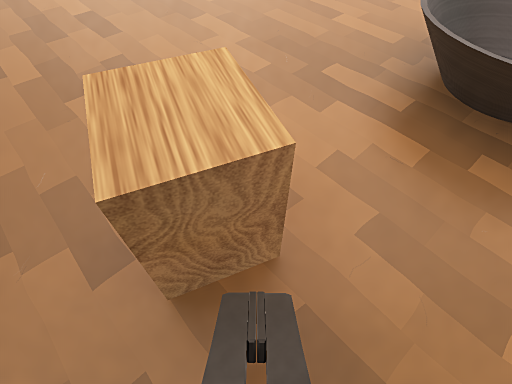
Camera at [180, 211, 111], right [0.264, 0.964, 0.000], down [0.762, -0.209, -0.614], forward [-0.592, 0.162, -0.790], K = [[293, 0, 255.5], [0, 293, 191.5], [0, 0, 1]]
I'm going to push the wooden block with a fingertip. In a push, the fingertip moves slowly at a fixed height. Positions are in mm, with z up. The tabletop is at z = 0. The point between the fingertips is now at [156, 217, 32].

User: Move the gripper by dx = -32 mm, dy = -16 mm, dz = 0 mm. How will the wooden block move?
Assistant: It slides, and turns clockwise by about 20° (seen from above).

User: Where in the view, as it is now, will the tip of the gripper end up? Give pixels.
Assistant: [182, 215]

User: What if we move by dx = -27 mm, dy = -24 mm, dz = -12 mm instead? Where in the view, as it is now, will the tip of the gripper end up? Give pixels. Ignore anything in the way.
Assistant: [167, 251]

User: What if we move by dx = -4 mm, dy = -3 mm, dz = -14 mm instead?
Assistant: [244, 303]
